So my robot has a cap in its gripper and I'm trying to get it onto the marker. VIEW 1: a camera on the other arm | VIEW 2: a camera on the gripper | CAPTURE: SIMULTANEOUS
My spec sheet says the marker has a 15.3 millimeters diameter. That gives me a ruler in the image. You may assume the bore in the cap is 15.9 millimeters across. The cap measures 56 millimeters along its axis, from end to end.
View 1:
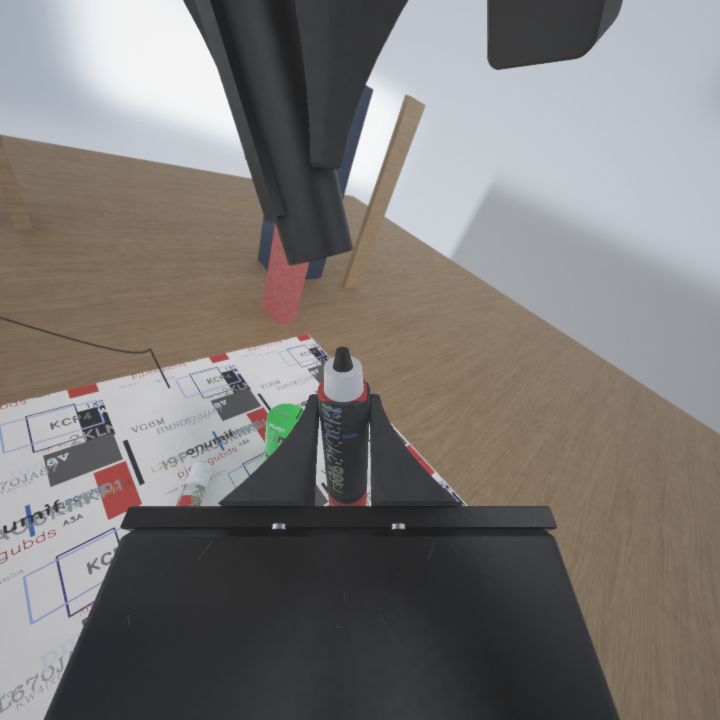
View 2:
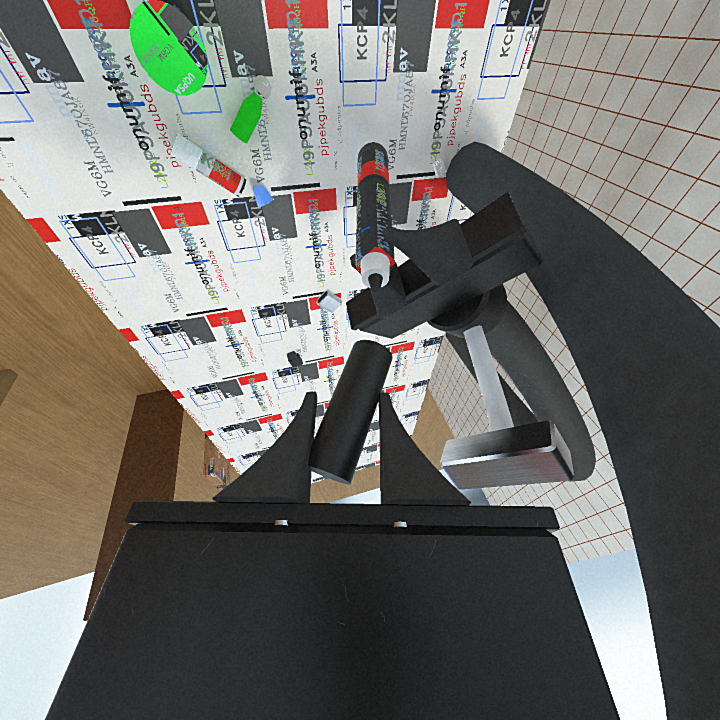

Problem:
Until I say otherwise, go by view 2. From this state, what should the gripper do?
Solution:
Tilt the cap's tail end 18° right, pivoting on its leading end. Shift the cap 1.8 mm right and 5.2 mm towards the camera. Then slide it straight on.
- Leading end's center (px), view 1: (321, 257)
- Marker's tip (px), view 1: (342, 350)
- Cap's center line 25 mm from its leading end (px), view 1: (293, 154)
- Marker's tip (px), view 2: (375, 289)
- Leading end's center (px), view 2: (372, 351)
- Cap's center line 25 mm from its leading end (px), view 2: (354, 400)
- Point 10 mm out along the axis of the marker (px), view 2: (375, 305)
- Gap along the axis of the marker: 32.9 mm
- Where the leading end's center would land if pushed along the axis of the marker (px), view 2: (372, 296)
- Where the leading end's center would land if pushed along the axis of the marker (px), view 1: (328, 354)
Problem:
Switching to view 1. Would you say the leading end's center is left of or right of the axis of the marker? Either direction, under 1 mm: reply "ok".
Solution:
Left
